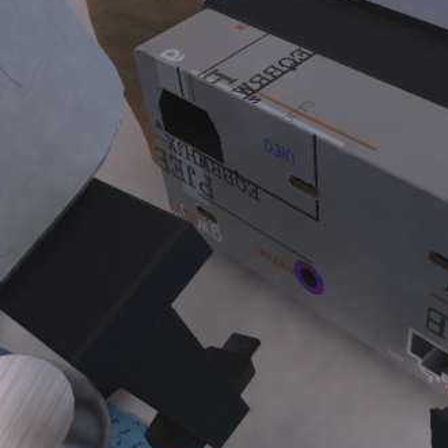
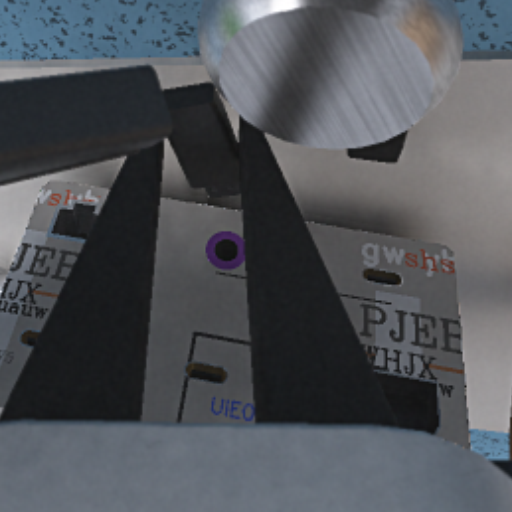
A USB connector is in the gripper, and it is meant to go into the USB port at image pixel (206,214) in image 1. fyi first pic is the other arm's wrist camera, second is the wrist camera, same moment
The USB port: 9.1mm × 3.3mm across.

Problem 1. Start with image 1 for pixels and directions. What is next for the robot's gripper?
Tilt the USB connector's tail end 11° up in the image and 11° away from the camera, pivoting on its tip. Roll it 10° clockwise, as seen from its tail end. Move the USB connector 31.4 mm up in the image and 23.9 mm away from the camera. Then push it straight in.
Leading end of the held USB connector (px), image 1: (246, 338)
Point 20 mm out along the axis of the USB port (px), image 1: (151, 253)
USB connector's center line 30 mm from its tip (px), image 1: (178, 433)
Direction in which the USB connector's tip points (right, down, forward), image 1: [0.48, -0.69, 0.54]
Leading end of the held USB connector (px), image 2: (225, 192)
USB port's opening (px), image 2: (382, 277)
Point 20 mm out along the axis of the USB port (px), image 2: (397, 234)
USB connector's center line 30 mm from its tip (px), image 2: (190, 109)
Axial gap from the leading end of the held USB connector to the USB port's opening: 23.4 mm
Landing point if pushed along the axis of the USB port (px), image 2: (222, 244)
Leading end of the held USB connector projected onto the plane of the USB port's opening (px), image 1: (312, 283)
